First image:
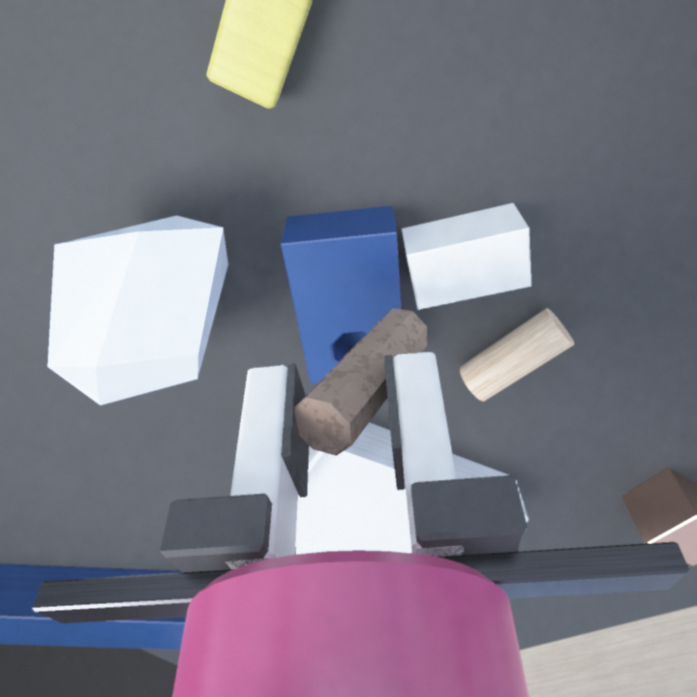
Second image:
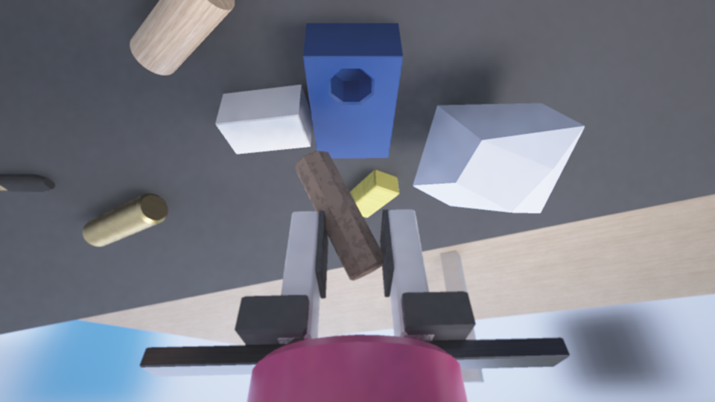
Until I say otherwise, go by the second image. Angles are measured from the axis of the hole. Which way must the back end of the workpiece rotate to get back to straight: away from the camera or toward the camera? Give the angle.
Toward the camera, 8°
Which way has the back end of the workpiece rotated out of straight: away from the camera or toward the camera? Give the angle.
Away from the camera, 8°
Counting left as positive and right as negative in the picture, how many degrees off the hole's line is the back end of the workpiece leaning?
-27°
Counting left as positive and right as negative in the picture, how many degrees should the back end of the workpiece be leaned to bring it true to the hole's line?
27°
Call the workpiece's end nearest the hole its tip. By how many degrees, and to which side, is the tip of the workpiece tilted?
27° to the left
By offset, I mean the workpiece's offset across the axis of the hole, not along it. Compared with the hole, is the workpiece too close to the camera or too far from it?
Too far
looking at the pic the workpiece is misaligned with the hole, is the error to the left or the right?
to the left
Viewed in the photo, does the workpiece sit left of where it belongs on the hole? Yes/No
Yes
